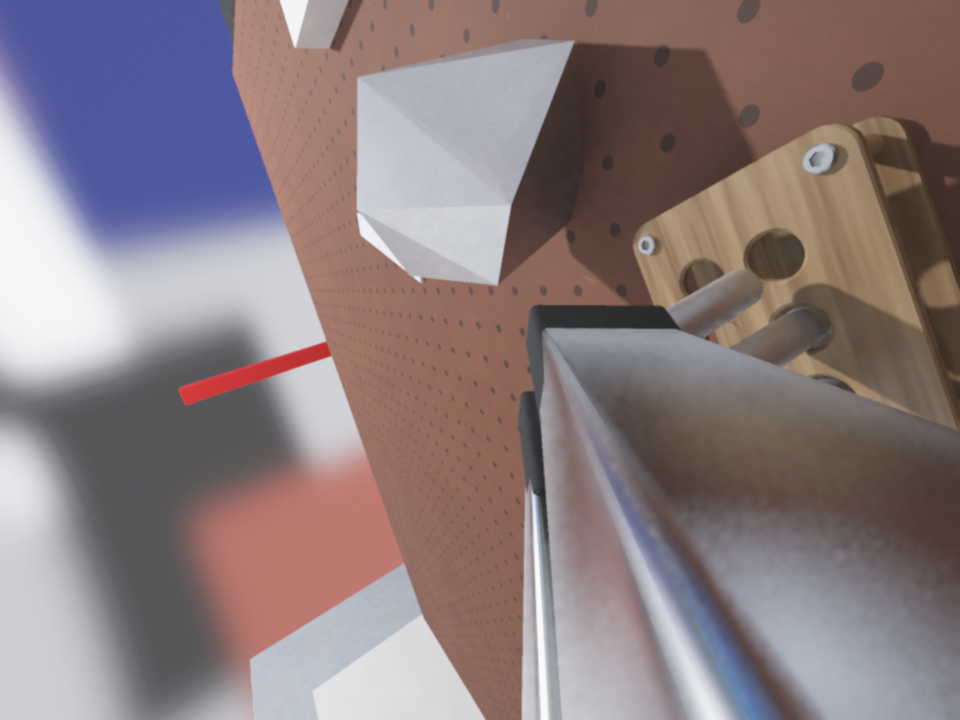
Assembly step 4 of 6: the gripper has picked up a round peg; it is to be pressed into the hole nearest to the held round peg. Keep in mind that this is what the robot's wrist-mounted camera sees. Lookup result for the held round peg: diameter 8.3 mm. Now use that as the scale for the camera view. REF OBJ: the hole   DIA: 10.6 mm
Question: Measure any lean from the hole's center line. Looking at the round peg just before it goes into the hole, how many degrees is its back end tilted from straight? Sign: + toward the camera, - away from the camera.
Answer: -3°
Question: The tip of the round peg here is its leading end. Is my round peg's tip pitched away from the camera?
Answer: No.
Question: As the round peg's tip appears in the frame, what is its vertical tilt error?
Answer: Tip tilted up
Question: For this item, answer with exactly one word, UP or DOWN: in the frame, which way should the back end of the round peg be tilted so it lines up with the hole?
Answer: UP
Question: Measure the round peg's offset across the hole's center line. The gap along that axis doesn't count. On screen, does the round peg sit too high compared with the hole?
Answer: No
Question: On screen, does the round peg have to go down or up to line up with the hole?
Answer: Up
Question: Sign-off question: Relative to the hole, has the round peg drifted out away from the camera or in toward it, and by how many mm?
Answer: Out away from the camera, 4 mm
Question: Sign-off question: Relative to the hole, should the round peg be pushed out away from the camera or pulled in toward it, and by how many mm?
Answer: In toward the camera, 4 mm
